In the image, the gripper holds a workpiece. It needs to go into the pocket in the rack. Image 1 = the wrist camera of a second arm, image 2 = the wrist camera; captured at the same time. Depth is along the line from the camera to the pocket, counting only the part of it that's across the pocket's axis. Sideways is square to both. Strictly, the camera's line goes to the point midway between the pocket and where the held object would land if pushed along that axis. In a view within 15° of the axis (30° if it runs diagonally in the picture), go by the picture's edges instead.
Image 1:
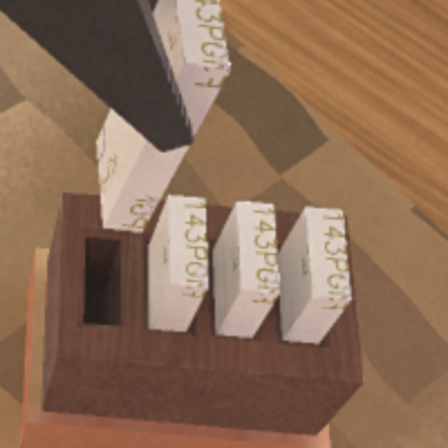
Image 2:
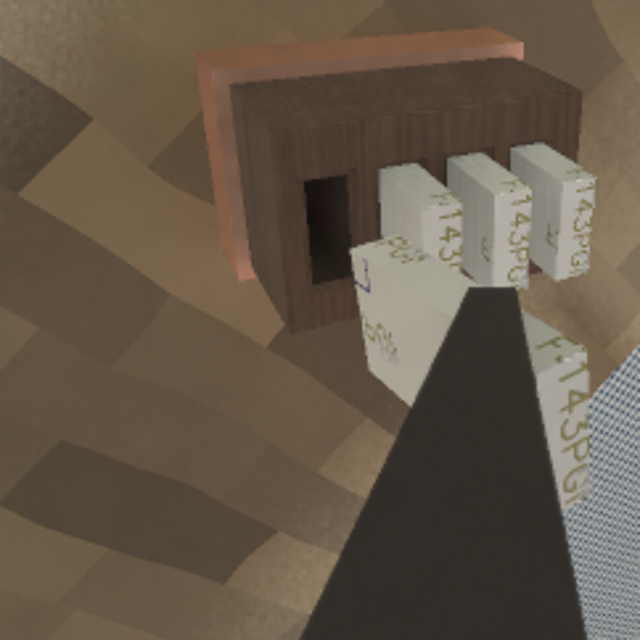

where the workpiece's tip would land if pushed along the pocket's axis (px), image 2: (319, 224)
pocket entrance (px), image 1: (103, 277)
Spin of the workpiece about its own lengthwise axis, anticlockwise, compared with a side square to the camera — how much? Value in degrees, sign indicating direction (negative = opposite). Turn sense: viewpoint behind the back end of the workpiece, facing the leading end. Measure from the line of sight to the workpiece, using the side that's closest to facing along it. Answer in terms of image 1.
23.8
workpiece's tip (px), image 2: (381, 303)
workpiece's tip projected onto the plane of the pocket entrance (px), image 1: (93, 266)
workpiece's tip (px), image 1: (118, 186)
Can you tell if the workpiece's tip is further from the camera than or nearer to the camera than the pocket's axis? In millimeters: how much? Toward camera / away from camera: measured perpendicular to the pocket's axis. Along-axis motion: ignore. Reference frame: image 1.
further, 2.5 mm
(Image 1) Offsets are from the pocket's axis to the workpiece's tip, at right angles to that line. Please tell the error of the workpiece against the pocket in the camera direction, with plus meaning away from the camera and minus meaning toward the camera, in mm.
+2.5 mm
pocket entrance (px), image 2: (332, 233)
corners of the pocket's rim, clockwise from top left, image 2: (306, 183), (350, 176), (356, 279), (315, 288)
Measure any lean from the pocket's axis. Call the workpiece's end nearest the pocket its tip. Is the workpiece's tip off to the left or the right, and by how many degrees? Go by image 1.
The left, 5.8°
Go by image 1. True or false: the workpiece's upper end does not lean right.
false
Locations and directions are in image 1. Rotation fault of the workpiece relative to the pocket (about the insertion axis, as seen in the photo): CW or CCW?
CCW
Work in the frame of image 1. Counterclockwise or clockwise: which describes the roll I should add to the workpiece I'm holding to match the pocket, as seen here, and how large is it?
Clockwise, 3.2°.
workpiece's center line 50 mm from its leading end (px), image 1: (184, 51)
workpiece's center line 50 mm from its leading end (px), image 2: (526, 409)
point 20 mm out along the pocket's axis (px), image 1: (115, 242)
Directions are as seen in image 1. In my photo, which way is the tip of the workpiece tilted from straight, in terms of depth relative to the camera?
Toward the camera
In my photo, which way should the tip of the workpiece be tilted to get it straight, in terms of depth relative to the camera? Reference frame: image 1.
Away from the camera
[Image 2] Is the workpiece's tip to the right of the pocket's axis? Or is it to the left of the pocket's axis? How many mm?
left, 1.0 mm
